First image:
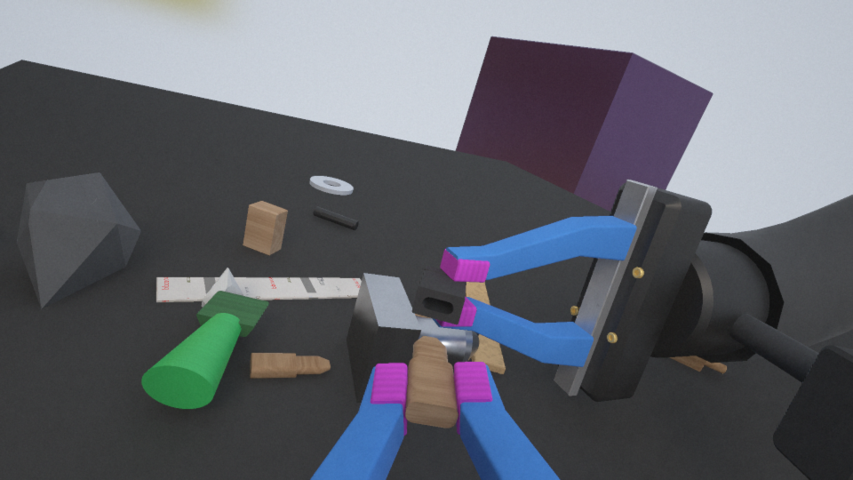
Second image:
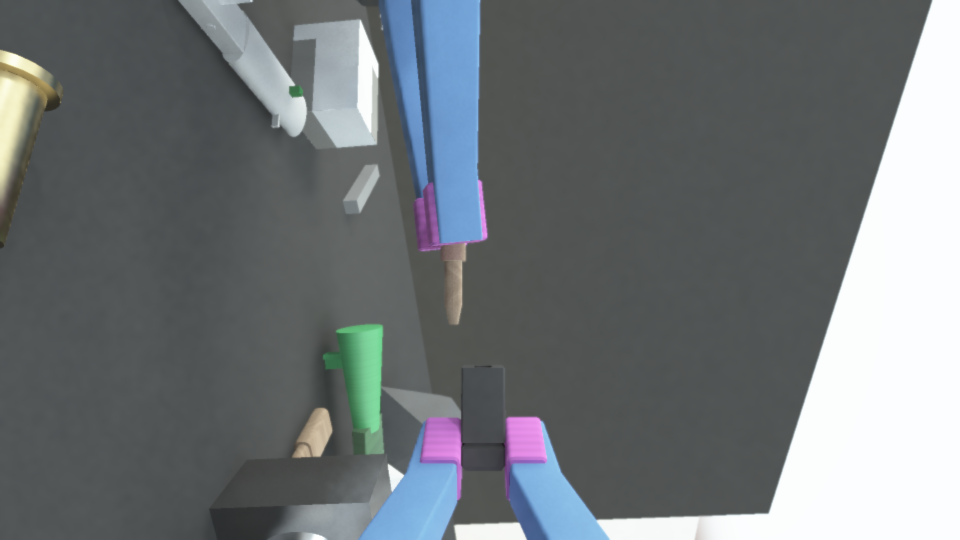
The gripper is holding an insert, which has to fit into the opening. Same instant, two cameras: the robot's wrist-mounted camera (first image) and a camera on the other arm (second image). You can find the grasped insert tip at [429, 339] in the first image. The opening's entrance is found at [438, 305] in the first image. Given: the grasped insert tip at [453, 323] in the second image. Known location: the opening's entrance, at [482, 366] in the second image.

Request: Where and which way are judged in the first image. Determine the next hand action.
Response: Tilt the insert's tail end 8° left, pivoting on its leading end. Shift the insert 7.8 mm closer to the camera. Then slide it straight in.
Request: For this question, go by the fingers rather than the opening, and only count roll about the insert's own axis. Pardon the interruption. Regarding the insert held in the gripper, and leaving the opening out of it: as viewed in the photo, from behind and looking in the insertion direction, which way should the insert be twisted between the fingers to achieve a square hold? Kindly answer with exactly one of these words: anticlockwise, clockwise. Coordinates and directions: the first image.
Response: anticlockwise
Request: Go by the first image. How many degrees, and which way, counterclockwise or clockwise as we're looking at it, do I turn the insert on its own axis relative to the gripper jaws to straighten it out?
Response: 12 degrees counterclockwise
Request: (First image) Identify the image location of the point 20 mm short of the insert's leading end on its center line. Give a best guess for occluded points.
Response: [430, 375]
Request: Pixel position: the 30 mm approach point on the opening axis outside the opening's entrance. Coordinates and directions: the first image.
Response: [428, 347]
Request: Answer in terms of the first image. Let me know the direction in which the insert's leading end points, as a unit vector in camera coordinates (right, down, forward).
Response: [-0.01, -0.30, 0.95]
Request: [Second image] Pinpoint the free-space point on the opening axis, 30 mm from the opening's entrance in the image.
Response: [482, 254]
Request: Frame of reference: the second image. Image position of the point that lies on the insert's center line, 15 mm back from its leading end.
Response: [453, 267]
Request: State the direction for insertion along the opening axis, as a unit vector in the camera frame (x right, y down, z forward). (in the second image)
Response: [0.00, 0.99, -0.15]
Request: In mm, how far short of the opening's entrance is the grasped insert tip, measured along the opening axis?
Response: 11.3 mm
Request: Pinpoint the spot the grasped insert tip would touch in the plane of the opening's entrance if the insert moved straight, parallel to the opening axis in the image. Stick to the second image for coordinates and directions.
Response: [453, 366]
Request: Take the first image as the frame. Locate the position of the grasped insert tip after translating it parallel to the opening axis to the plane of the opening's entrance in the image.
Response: [433, 324]
